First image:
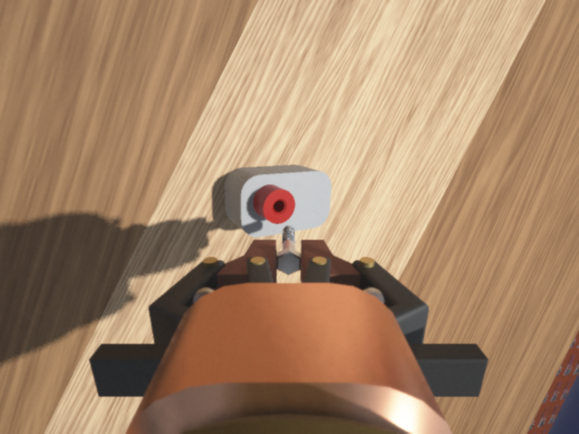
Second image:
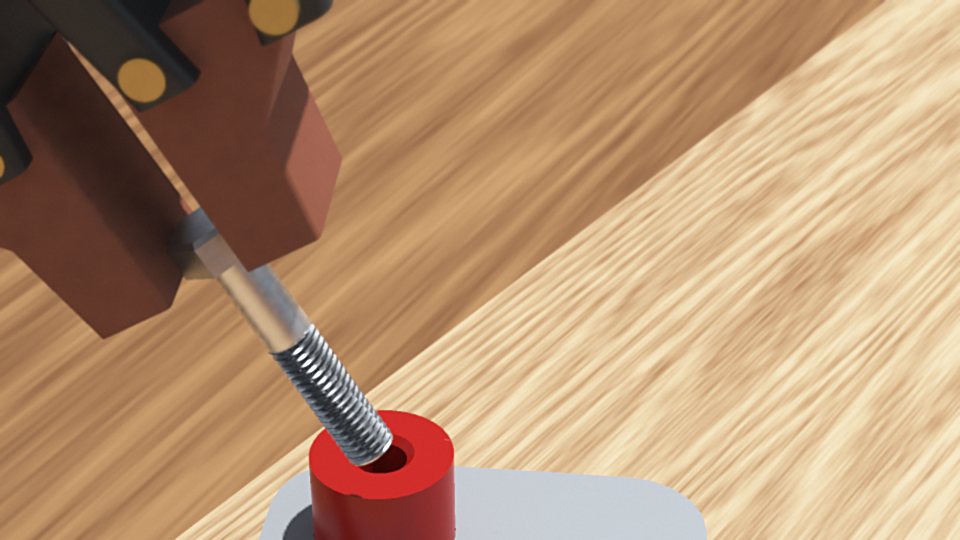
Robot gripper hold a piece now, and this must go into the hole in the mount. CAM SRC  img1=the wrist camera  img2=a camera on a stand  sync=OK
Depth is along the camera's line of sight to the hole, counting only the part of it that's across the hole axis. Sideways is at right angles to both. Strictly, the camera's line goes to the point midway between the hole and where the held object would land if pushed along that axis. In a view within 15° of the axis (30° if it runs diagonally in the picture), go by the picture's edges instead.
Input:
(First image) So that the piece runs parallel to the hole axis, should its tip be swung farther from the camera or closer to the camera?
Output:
Closer

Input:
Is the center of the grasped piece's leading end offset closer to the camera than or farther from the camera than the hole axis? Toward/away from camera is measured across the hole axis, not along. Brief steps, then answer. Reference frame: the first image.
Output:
The first image: tip at [288, 230], hole at [279, 206]
The second image: tip at [372, 448], hole at [381, 453]
Let g be the gap along the axis, d the offset away from the first image's camera, and s the offset downward in the first image
s ≈ 7.9 mm
In the first image it looks 9.3 mm out along the axis: 0.53 g + 0.85 d - 0.04 s = 9.3
In the second image it looks 0.5 mm out along the axis: 0.79 g - 0.42 d - 0.44 s = 0.5
Solving: g = 8.3 mm, d = 6.1 mm
So: Farther

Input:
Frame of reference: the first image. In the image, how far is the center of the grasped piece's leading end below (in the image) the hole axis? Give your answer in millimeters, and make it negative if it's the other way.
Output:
7.9

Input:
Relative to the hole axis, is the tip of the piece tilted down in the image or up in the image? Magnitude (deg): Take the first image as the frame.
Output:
17 degrees up

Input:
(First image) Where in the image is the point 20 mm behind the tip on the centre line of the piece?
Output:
[288, 248]

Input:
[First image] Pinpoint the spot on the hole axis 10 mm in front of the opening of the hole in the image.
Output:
[289, 212]

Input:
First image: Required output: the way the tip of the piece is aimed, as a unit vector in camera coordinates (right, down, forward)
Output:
[0.00, -0.34, 0.94]

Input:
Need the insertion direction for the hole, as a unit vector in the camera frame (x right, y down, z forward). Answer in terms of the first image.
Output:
[-0.49, -0.28, 0.83]

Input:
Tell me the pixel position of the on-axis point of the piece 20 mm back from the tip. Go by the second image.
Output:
[278, 321]

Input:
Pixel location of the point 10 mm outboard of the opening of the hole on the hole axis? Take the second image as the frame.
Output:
[378, 386]

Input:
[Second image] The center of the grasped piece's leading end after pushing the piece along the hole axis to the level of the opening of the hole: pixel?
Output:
[374, 504]

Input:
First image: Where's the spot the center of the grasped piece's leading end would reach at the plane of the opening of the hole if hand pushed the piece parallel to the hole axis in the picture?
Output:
[280, 225]
